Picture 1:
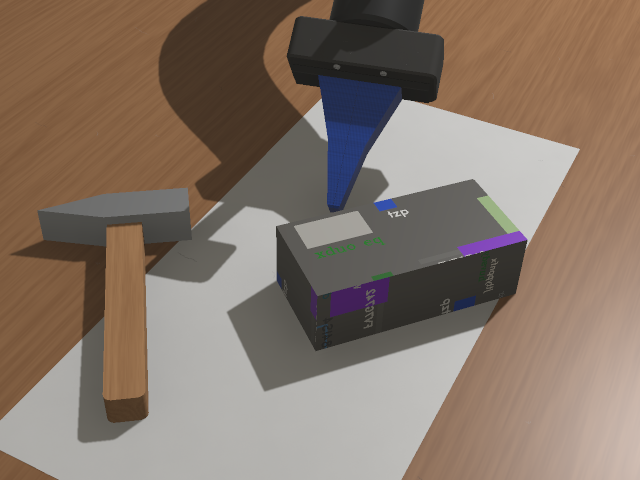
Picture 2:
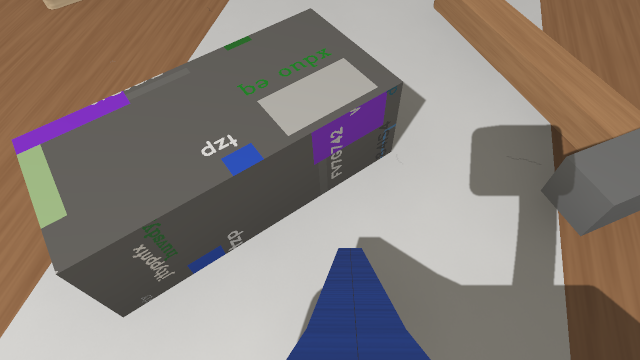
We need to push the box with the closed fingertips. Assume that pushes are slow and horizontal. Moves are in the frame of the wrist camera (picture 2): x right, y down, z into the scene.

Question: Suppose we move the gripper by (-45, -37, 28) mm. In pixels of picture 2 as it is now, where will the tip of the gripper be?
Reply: (248, 173)

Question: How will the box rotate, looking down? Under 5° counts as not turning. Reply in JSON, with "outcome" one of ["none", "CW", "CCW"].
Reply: {"outcome": "none"}

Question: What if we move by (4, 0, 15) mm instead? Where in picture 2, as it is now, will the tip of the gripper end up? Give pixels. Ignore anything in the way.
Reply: (356, 257)
